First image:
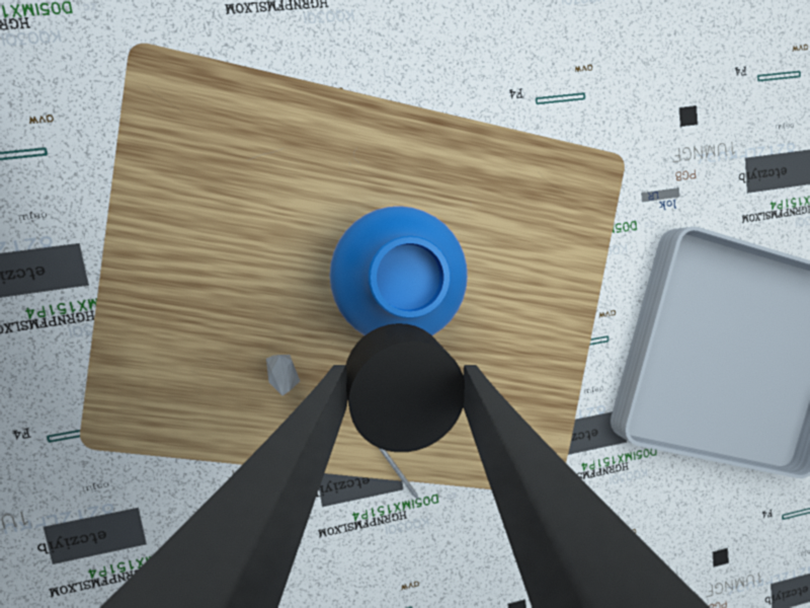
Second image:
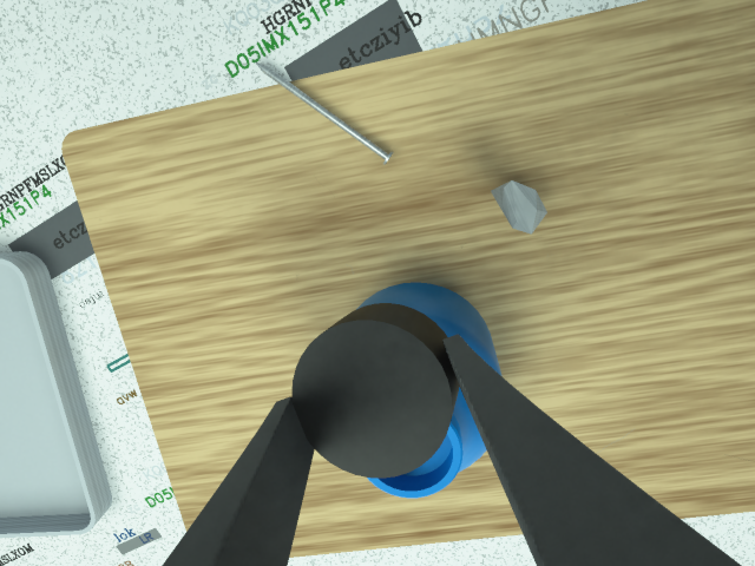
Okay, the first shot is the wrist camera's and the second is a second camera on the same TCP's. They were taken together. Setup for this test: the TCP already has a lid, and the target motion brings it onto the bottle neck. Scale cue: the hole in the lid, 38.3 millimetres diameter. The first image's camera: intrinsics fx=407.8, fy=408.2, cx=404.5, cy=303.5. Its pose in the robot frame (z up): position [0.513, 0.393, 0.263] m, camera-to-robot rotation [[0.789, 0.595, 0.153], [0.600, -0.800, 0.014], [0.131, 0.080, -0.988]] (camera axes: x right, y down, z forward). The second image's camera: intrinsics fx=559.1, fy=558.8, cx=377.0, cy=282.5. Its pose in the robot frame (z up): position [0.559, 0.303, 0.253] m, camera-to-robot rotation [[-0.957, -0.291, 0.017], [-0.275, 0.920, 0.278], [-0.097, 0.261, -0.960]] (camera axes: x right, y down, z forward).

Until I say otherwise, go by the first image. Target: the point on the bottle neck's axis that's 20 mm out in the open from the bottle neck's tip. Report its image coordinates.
(418, 278)

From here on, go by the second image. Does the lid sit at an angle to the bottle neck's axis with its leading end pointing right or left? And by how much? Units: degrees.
right, 8.3°

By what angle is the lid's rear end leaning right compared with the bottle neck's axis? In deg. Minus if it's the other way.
-8.3

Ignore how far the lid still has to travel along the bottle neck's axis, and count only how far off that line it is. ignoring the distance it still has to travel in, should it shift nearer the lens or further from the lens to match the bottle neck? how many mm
further from the lens, 37.4 mm

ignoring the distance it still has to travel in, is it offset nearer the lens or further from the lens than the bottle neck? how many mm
nearer the lens, 37.4 mm

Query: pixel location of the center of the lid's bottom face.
(388, 372)

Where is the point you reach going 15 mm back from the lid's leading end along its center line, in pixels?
(376, 390)

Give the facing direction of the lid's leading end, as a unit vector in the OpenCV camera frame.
[0.23, -0.15, 0.96]

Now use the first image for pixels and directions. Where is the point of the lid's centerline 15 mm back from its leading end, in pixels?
(404, 389)

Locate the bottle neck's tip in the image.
(410, 277)

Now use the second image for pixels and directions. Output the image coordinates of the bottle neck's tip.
(408, 453)

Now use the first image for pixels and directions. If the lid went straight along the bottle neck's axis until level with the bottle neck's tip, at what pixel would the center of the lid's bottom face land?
(391, 362)

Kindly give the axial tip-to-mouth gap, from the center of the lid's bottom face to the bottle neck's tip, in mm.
19.6 mm

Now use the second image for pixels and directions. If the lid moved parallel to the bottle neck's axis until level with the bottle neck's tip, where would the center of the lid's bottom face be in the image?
(393, 347)

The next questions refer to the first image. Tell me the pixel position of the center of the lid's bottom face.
(396, 373)

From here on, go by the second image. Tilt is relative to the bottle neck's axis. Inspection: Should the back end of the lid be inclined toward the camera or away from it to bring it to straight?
The back end should be inclined 5.4° away from the camera.
